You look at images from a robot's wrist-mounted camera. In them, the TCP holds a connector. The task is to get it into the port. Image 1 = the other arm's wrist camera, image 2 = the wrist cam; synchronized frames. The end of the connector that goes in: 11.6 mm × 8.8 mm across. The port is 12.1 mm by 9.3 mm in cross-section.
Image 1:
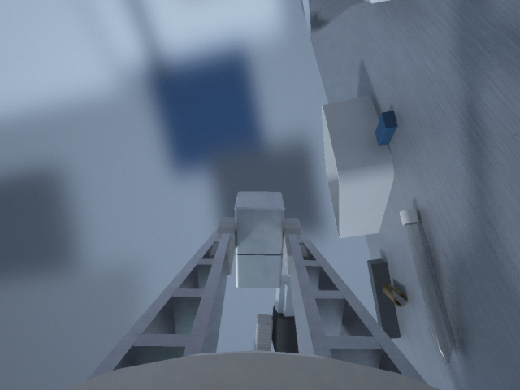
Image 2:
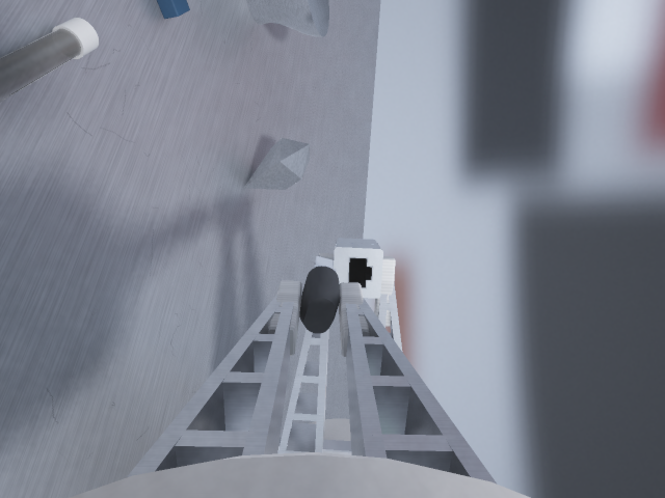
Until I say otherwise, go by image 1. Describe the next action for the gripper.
Tilt the connector's rear end 2.7° to the right and 12.3° further from the camera, pivoting on its leading end. Roll it 13.7° anticlockwise, as seen from its rear end. Move the connector 15 mm to the left and 2 mm nearer to the camera. Then slide it straight in.

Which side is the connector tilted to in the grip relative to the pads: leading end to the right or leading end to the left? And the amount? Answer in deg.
0.0°

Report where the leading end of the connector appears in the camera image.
(290, 279)

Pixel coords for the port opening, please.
(258, 274)

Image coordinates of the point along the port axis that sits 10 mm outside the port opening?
(258, 292)

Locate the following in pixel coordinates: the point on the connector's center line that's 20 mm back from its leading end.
(286, 320)

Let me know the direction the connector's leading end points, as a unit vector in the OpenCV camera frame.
[0.07, -0.99, -0.13]

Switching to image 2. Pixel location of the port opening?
(357, 272)

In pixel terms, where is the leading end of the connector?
(320, 270)

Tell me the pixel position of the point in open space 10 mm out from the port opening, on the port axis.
(358, 277)

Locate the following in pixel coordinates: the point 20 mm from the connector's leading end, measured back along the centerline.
(320, 293)

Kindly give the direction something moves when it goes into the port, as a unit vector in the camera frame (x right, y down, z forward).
[0.04, -0.13, 0.99]

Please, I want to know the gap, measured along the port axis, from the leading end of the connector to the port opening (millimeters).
3

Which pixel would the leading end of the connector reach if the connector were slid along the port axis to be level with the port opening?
(321, 269)

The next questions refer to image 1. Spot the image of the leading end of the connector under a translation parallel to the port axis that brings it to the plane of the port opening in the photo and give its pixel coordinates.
(290, 273)
